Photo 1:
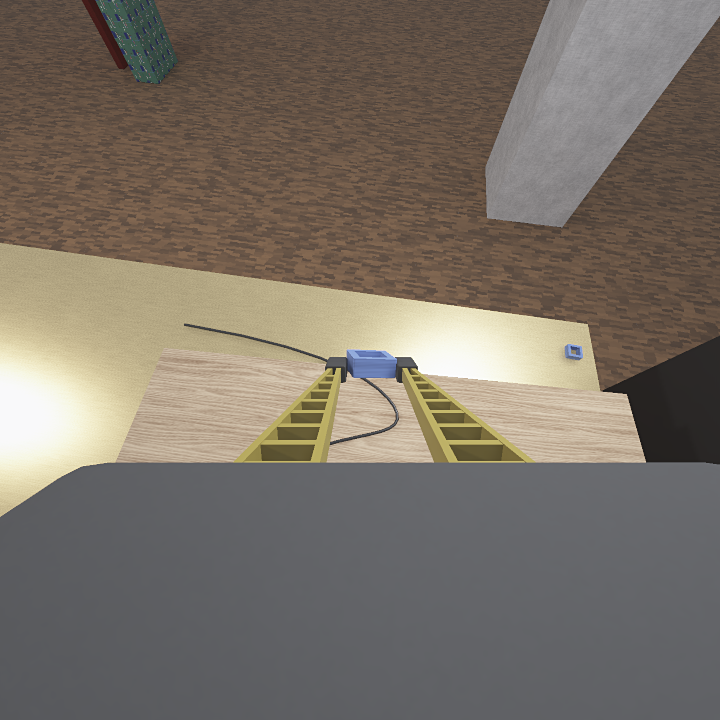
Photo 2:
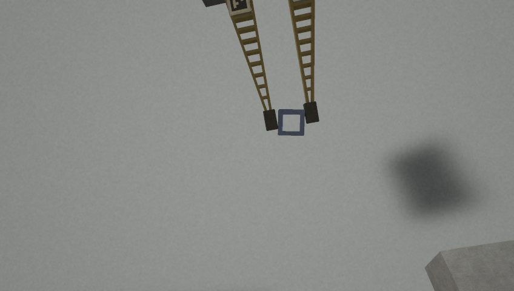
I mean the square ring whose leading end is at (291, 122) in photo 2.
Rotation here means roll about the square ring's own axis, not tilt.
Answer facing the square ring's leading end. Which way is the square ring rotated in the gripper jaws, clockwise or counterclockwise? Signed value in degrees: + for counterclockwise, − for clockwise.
-12
